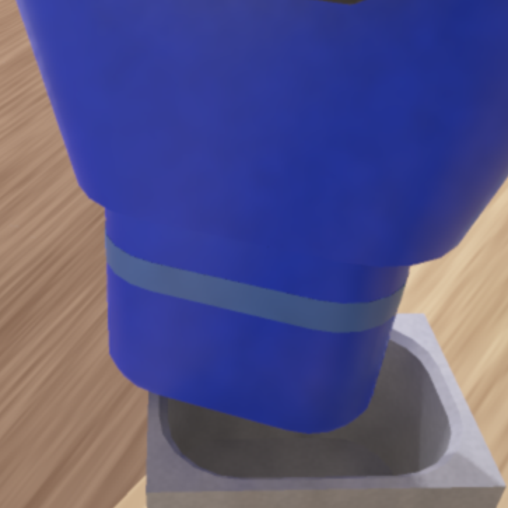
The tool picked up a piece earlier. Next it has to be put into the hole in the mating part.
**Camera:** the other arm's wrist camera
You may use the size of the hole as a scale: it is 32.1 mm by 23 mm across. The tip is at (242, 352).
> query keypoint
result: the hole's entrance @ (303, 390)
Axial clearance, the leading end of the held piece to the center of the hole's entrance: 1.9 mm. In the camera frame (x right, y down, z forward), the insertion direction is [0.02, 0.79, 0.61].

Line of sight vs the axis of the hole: 45°
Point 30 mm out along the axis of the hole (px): (338, 158)
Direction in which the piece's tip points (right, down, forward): [-0.04, 0.81, 0.59]
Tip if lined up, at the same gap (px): (305, 378)
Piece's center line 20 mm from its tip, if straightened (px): (252, 210)
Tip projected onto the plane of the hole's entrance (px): (241, 364)
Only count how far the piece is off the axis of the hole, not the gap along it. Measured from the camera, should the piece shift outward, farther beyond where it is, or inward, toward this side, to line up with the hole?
Inward
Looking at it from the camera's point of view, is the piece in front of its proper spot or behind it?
behind
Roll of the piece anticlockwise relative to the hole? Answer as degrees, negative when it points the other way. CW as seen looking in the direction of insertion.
-20
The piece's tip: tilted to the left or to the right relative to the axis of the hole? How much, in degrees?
3° left
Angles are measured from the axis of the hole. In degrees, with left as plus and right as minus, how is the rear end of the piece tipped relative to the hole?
-3°
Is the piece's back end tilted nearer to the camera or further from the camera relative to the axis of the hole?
Further
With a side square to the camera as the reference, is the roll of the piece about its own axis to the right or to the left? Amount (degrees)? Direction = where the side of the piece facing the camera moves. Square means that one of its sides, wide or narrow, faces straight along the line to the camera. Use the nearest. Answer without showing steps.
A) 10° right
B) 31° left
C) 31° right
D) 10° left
D
